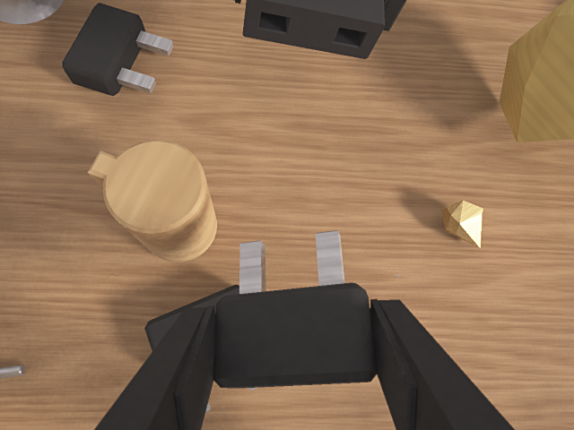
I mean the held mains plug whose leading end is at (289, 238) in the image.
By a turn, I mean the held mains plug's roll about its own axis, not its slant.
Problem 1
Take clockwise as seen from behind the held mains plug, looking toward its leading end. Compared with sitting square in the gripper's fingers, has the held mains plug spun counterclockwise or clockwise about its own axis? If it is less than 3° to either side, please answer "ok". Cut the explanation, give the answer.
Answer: Counterclockwise
